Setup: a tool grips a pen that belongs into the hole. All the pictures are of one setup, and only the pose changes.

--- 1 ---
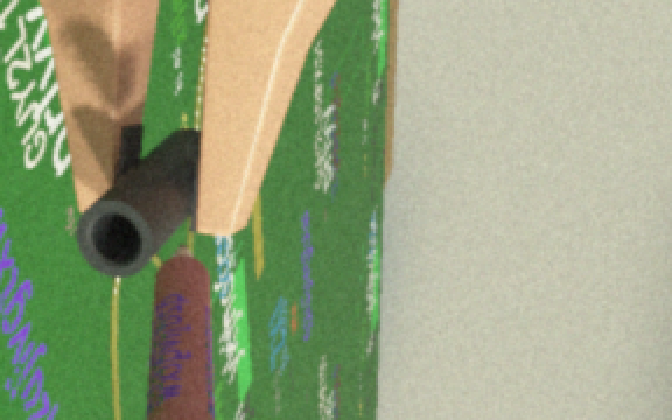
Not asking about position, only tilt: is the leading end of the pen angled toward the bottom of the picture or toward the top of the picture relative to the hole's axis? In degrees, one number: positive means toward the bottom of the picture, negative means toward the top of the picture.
0
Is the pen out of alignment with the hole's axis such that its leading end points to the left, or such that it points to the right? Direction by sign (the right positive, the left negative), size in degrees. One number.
-18
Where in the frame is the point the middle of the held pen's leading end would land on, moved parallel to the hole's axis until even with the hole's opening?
[190, 236]

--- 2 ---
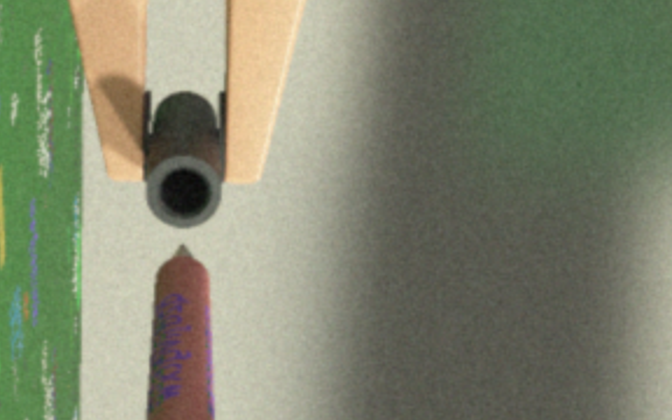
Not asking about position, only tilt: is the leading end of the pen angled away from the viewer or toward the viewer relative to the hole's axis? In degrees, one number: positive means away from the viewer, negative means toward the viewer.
0
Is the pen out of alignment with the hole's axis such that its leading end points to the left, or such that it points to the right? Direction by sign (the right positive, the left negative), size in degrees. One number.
0
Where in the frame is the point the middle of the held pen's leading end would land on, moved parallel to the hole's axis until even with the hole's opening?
[183, 192]

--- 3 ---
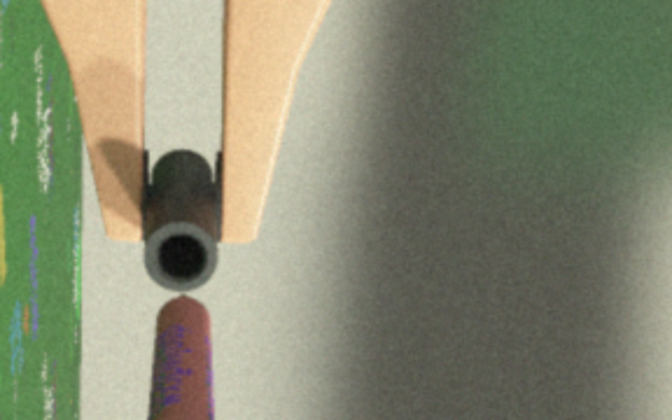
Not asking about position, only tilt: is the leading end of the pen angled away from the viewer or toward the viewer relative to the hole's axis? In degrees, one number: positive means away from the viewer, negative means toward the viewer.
8
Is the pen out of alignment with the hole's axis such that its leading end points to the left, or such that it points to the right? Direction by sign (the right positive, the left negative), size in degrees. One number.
0
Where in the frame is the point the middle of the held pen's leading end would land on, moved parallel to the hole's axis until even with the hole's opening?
[184, 231]

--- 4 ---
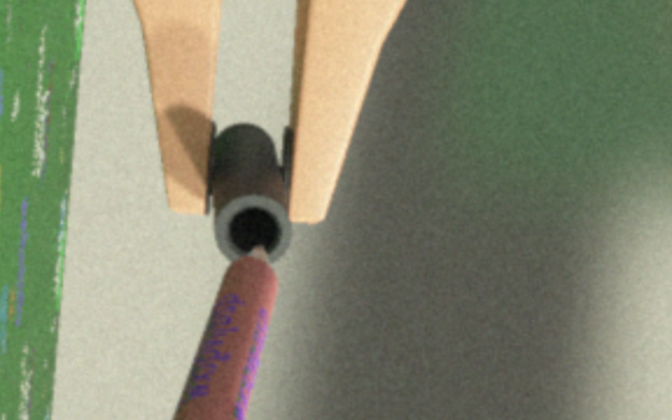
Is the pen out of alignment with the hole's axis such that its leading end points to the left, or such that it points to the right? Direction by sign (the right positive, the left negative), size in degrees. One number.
10
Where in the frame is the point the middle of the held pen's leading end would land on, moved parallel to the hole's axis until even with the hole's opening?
[255, 203]

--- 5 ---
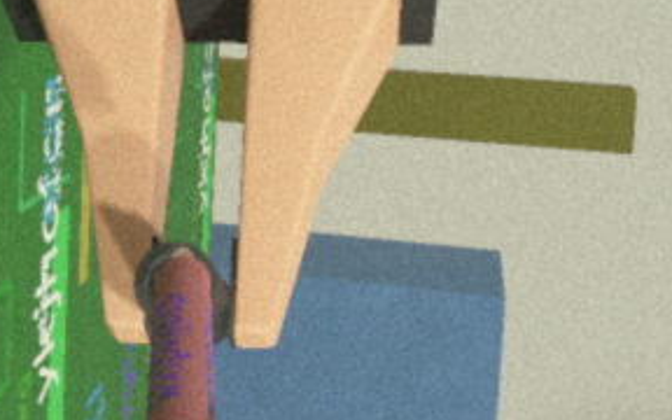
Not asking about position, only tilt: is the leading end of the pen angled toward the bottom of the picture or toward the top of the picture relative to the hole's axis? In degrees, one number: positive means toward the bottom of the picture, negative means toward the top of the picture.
-32
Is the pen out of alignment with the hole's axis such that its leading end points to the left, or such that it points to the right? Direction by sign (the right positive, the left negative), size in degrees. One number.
-6
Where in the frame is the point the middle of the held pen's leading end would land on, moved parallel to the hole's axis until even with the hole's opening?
[186, 250]

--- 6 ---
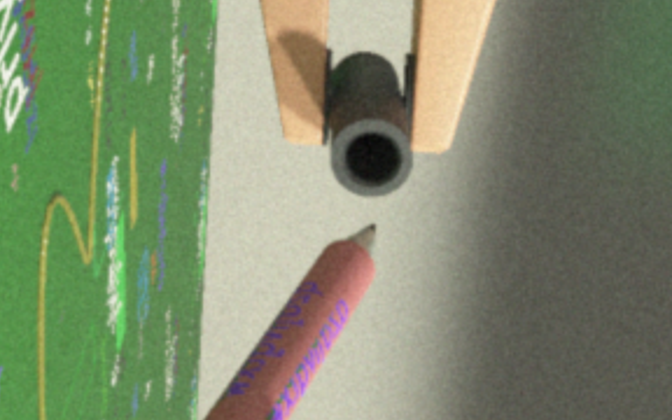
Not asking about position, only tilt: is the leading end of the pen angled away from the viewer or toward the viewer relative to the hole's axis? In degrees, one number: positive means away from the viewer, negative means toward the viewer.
-2
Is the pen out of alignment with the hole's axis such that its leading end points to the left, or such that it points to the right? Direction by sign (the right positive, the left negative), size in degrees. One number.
19
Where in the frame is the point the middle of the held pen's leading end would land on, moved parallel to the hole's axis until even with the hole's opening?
[370, 186]
